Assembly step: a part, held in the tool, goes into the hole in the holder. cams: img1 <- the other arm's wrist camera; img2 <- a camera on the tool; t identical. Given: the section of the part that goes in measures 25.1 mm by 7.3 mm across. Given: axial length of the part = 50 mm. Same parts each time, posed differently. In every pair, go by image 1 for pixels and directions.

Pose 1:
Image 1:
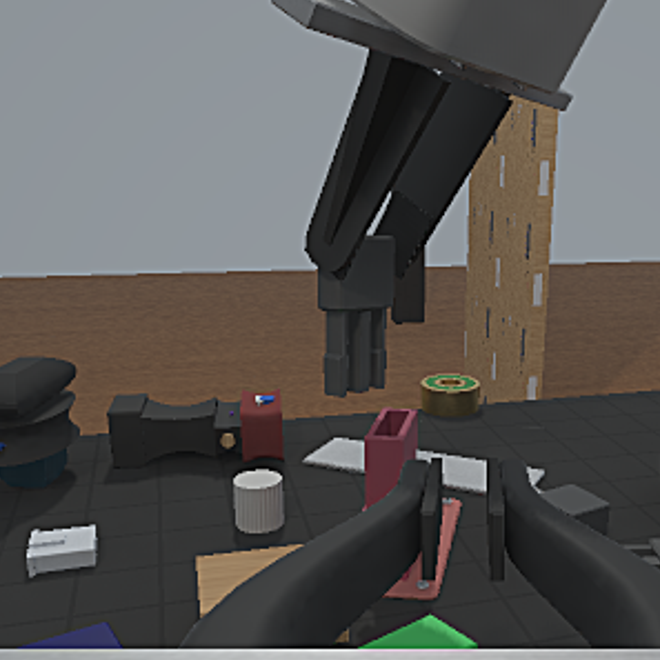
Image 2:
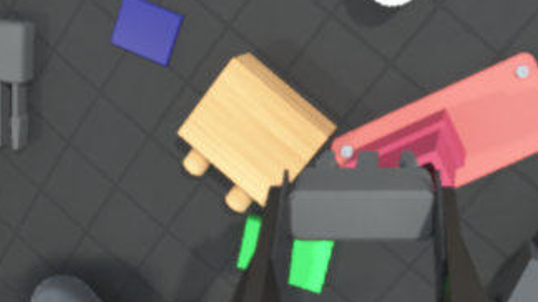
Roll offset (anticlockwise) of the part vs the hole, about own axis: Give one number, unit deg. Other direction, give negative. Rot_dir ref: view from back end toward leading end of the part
-26
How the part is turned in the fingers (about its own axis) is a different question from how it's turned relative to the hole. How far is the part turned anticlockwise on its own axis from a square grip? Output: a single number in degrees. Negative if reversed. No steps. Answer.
0
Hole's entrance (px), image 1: [392, 422]
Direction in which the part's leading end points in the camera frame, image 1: [-0.05, 0.97, 0.23]

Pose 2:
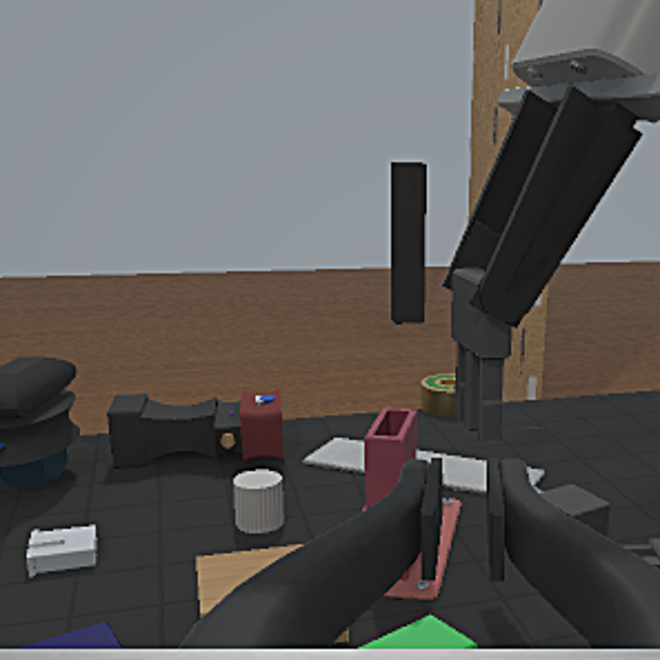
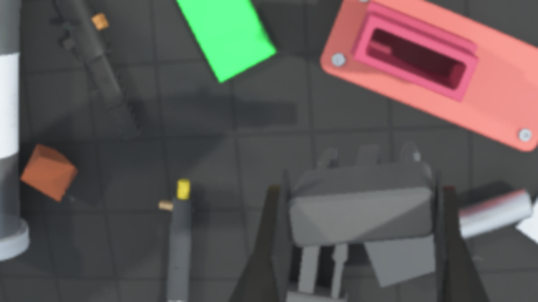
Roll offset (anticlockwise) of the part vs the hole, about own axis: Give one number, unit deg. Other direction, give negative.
27
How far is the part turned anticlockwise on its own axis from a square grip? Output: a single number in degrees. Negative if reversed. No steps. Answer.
5
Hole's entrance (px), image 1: [392, 422]
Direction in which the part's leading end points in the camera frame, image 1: [-0.03, 0.94, 0.35]
